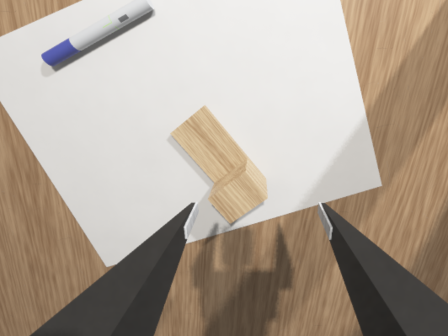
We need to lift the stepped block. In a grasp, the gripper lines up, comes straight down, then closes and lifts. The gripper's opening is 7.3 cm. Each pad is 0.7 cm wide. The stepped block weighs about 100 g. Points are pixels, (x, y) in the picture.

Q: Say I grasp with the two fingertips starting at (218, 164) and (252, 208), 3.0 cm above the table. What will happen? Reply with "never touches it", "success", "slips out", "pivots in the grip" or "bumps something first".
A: success
